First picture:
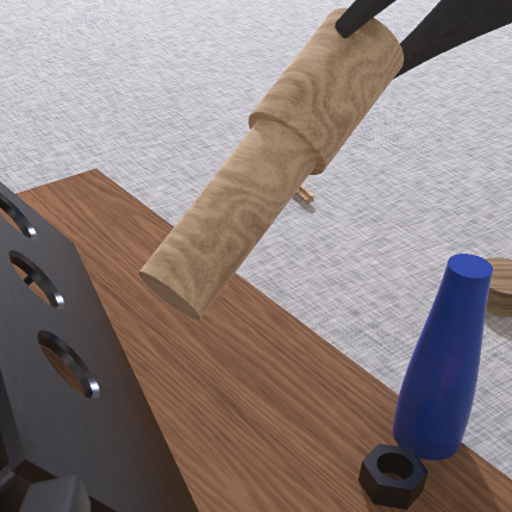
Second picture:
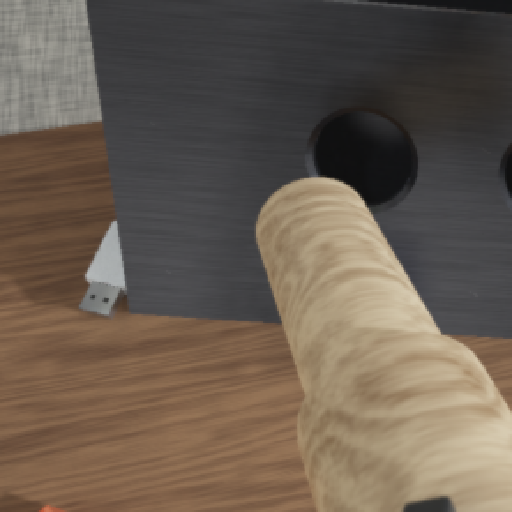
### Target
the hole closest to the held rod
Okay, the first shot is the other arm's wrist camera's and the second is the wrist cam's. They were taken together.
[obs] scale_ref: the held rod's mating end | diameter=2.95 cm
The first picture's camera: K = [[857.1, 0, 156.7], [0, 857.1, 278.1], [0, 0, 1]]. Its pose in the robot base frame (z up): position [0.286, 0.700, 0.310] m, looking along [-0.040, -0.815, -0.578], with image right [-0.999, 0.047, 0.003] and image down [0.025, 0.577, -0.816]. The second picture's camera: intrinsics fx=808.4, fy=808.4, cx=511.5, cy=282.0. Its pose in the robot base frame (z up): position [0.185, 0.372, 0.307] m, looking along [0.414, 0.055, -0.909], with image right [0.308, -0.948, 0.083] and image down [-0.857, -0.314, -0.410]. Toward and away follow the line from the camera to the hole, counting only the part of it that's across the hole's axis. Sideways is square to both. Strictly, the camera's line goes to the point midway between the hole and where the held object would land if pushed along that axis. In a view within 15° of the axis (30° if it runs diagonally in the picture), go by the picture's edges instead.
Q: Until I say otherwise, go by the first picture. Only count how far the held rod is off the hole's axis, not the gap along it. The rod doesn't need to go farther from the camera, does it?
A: Yes, it does.

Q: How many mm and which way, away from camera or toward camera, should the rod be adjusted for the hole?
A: 2.6 mm away from the camera.

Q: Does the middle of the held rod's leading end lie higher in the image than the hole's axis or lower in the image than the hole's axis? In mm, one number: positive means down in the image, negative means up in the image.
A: +5.6

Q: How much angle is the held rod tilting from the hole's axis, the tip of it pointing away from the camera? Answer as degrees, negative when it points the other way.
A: -20

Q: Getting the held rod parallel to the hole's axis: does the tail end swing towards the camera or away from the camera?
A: towards
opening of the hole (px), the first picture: (69, 364)
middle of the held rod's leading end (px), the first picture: (169, 295)
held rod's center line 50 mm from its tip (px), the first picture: (245, 196)
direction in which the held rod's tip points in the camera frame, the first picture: [-0.60, 0.78, -0.18]
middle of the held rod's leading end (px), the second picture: (314, 229)
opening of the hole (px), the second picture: (362, 162)
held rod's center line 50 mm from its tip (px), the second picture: (360, 333)
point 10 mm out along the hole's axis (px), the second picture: (357, 172)
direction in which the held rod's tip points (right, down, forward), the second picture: [-0.39, -0.50, 0.77]
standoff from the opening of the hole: 48.6 mm
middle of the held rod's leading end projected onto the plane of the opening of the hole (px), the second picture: (344, 168)
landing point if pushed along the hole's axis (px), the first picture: (76, 376)
